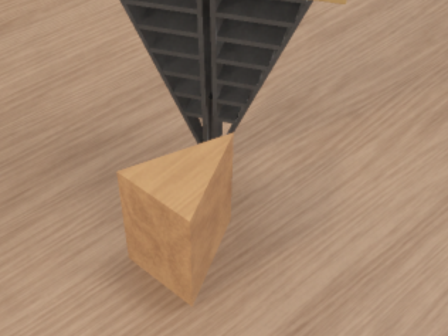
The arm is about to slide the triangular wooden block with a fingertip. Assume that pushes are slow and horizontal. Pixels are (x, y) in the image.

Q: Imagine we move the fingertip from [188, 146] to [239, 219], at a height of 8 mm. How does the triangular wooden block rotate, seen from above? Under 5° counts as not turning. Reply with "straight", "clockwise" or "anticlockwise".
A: clockwise
